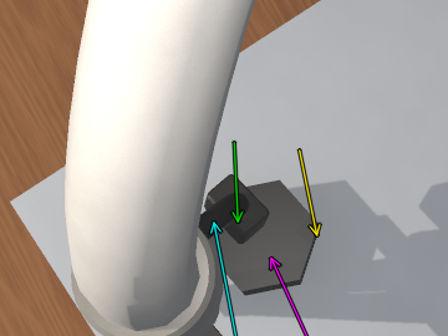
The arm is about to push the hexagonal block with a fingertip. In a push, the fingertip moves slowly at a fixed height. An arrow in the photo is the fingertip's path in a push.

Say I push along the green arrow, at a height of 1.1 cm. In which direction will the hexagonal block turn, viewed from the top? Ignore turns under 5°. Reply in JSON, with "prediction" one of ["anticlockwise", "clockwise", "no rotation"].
{"prediction": "anticlockwise"}
